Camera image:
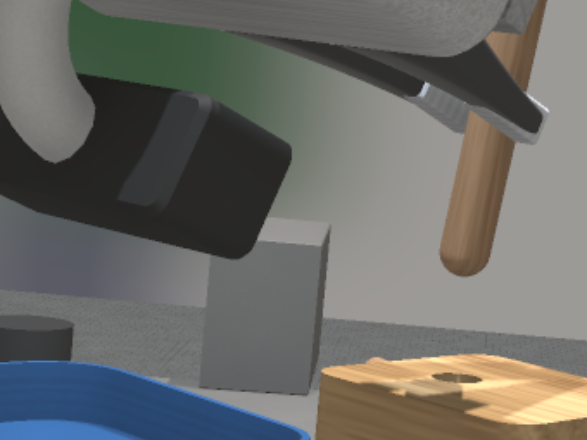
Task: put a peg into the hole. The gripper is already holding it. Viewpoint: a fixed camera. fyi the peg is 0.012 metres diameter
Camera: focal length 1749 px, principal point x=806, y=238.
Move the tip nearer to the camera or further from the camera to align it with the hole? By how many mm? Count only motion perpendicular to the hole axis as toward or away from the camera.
Unclear from this view: somewhere between 2.0 mm nearer and 8.0 mm further. I'd look again from closer, or from another side.
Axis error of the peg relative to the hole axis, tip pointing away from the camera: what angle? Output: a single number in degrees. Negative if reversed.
4
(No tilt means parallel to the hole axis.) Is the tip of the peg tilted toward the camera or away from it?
away
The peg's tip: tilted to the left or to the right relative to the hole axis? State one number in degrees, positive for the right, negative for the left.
-6
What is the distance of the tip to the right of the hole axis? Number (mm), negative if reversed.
-1.8
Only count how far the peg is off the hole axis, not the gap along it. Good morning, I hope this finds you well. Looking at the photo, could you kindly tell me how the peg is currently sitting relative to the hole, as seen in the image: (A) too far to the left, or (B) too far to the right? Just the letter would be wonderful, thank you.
A
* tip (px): x=459, y=275
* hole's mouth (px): x=457, y=378
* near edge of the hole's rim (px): x=456, y=382
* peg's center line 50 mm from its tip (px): x=504, y=72
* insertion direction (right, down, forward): [-0.12, 0.99, 0.09]
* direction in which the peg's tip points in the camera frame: [-0.24, 0.96, 0.14]
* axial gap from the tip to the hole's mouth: 25.4 mm
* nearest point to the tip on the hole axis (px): x=467, y=274
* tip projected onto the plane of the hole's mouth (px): x=449, y=379
